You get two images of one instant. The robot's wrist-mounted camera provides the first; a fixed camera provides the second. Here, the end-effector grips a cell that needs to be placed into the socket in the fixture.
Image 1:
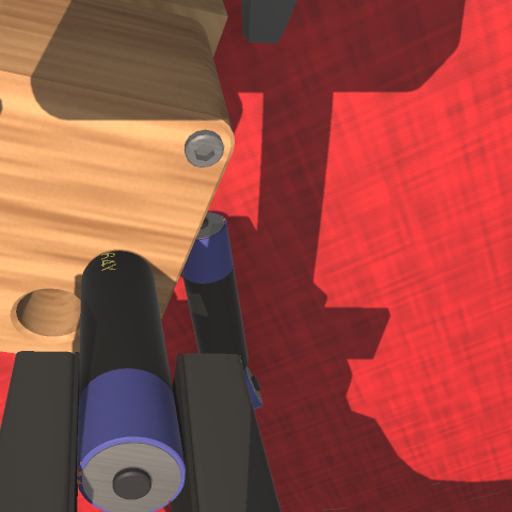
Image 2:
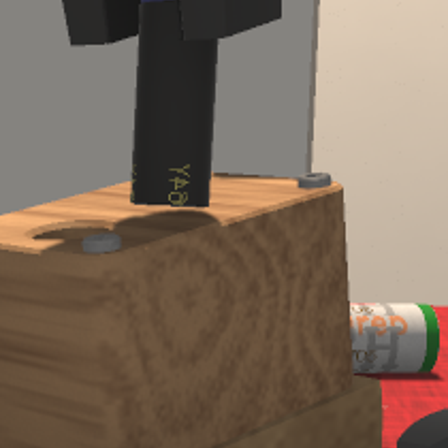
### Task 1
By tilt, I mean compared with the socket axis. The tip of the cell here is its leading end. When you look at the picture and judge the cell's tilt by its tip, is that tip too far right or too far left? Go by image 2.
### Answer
The tip is too far left.

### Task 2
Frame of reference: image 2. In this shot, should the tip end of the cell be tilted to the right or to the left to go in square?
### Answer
It should be tilted to the right.

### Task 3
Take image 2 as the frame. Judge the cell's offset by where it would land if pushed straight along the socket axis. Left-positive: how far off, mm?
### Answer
-18.2 mm

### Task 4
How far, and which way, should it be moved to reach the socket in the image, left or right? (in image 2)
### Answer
18.2 mm left

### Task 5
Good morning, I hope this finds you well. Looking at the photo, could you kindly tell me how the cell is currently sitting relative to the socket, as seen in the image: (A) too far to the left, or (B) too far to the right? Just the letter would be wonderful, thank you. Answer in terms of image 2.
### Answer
B

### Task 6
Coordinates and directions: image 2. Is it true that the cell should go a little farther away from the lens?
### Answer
No

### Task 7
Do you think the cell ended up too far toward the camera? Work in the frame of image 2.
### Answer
No

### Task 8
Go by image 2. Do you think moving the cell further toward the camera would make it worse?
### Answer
No

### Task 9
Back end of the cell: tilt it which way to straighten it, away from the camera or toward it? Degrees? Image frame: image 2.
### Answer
Toward the camera, 11°

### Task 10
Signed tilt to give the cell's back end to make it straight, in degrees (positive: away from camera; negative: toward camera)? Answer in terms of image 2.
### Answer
-11°
